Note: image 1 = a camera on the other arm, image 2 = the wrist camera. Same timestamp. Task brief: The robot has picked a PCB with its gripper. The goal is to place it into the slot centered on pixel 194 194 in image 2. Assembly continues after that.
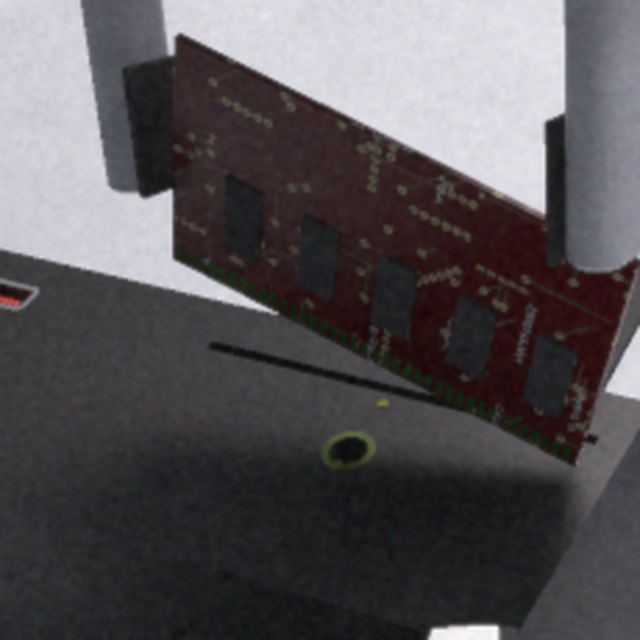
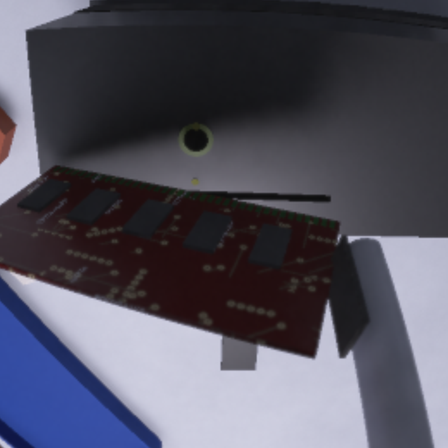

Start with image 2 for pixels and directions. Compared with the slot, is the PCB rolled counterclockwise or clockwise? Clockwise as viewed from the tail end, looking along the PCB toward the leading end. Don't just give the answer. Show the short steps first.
Across its leading end, its midline runs from (61, 168) to (332, 222)
Matched to the slot, that would run from (61, 171) to (333, 218)
So it's rolled about 2° clockwise
Final answer: clockwise
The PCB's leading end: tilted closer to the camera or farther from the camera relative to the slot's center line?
closer
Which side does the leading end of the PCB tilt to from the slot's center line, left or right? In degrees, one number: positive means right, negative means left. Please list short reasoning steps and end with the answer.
Leading end at (186, 192)
30 mm back along its center line: (137, 255)
If it were straight, that would be at (180, 256)
The difference has a component of 43.7 px left
At about 4.96 px/mm, that's 43.7 / 4.96 = 8.8 mm
Its tail end leans asin(8.8 / 30) = 17° that way, so its leading end points right
Final answer: 17
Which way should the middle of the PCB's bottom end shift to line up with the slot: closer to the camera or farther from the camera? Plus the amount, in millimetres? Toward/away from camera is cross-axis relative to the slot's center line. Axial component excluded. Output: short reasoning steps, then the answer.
Image 2: leading end at (186, 192), slot at (194, 194)
Image 1: leading end at (372, 359), slot at (394, 390)
Let g be the gap along the axis, d the offset away from image 2's camera, and s the offset to the right in image 2
s ≈ -2.3 mm
In image 2 it looks -0.4 mm out along the axis: 0.43 g + 0.9 d + 0.02 s = -0.4
In image 1 it looks 5.8 mm out along the axis: 0.76 g + 0.5 d + 0.42 s = 5.8
Solving: g = 13.4 mm, d = -6.8 mm
Final answer: 6.8 mm farther
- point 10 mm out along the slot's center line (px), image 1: (384, 346)
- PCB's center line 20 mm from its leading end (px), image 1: (384, 272)
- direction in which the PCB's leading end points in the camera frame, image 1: [-0.22, 0.62, 0.75]
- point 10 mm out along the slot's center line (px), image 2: (194, 210)
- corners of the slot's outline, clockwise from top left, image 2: (62, 187), (327, 195), (326, 202), (63, 194)
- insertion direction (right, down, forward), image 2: [0.16, -0.45, 0.88]
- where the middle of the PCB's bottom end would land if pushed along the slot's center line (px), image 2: (188, 172)
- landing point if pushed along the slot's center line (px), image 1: (385, 417)
